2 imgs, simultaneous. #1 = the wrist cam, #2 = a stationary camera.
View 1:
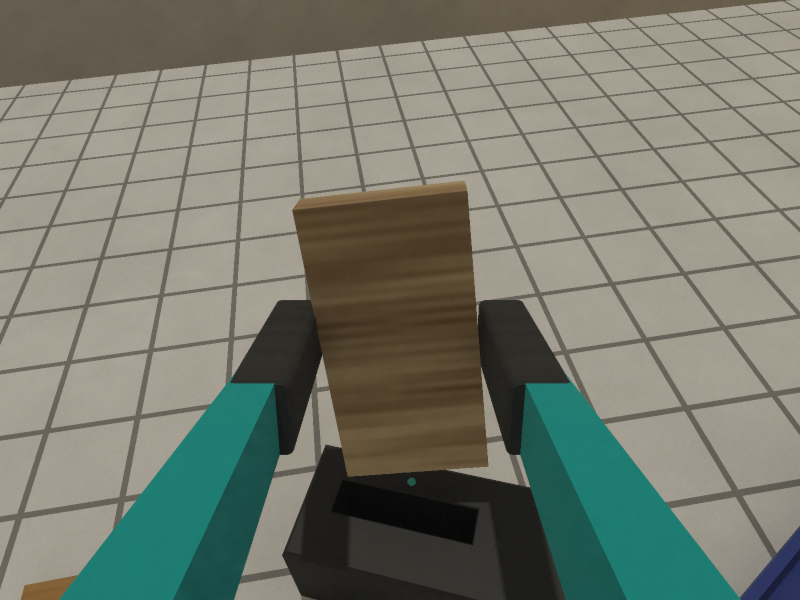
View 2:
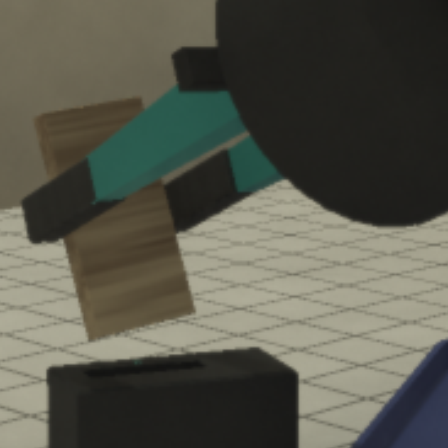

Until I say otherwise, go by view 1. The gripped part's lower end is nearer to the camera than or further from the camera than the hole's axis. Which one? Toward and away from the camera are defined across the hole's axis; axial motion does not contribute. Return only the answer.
Further

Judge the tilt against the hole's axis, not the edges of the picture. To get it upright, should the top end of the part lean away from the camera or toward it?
toward

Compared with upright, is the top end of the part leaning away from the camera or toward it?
away

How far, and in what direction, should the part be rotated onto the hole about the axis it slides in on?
14 degrees clockwise

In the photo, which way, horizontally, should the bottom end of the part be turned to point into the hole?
Left

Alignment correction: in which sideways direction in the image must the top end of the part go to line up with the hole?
Right
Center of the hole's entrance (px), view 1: (404, 509)
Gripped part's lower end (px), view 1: (417, 462)
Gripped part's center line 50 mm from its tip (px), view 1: (389, 266)
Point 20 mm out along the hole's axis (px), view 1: (400, 467)
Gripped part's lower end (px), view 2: (143, 326)
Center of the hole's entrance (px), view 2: (145, 368)
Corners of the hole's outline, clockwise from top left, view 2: (82, 370), (197, 359), (207, 366), (91, 377)
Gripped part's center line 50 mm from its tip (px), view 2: (99, 156)
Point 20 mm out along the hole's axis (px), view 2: (145, 298)
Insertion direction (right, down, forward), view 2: [-0.01, 0.99, 0.13]
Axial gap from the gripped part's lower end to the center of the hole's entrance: 10.1 mm
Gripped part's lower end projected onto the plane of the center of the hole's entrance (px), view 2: (143, 361)
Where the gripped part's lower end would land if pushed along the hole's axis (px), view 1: (418, 483)

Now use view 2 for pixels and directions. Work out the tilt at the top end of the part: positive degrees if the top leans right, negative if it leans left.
-14°

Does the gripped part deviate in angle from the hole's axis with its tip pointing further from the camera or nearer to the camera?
Nearer

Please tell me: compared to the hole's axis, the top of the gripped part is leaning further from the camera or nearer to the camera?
Further
